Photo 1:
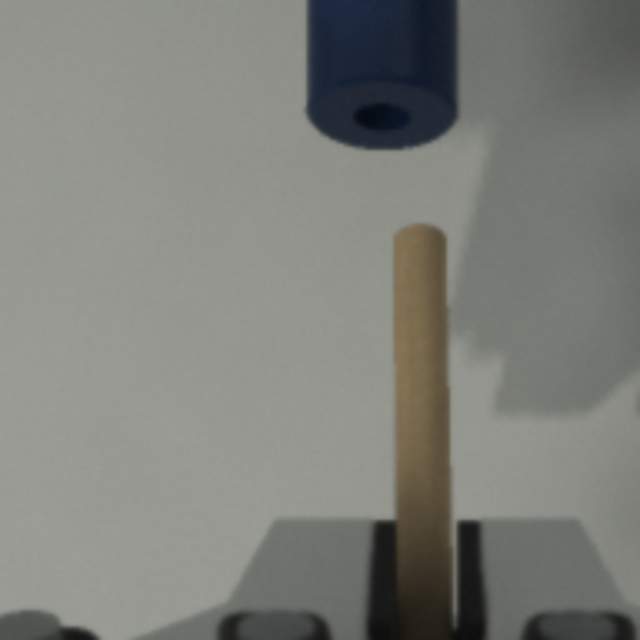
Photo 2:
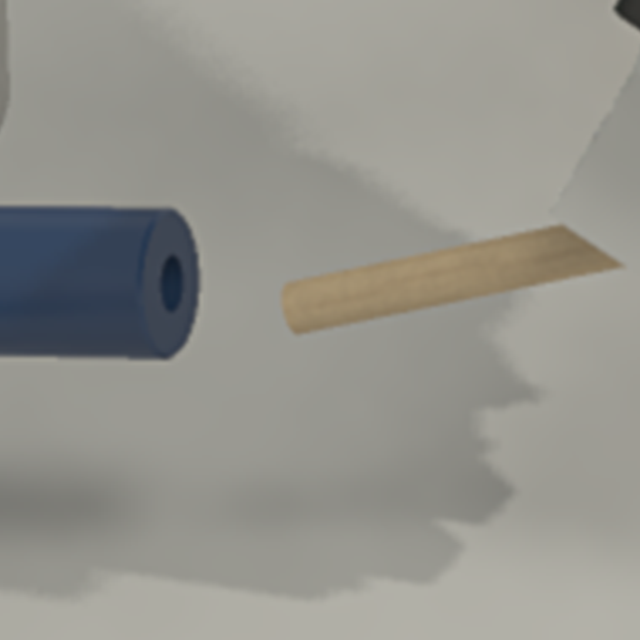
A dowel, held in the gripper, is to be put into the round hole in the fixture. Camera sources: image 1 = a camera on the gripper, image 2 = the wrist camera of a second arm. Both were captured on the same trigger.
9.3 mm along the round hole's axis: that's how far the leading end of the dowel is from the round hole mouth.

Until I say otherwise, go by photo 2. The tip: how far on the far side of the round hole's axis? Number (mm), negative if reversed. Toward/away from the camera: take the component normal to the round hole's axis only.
3.8

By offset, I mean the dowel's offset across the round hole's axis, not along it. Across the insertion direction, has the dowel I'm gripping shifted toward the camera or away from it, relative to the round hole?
It has shifted away from the camera.

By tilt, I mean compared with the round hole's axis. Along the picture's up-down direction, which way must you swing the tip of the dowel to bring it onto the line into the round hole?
Upward

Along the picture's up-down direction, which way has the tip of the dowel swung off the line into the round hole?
Downward
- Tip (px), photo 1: (419, 239)
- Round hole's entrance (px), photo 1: (382, 117)
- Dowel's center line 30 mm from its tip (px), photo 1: (424, 568)
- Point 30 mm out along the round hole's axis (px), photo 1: (381, 470)
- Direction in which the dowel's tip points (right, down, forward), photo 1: [-0.01, -0.95, 0.31]
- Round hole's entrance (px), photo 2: (172, 283)
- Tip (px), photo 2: (293, 308)
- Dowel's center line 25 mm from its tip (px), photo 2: (570, 250)
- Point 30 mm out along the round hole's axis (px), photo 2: (515, 289)
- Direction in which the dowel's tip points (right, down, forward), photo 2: [-0.91, 0.21, 0.35]
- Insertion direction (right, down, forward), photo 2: [-0.95, 0.00, 0.32]
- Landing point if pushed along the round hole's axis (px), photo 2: (189, 306)
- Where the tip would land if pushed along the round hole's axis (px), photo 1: (419, 134)

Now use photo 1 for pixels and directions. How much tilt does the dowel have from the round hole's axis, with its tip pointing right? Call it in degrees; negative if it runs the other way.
-0.6
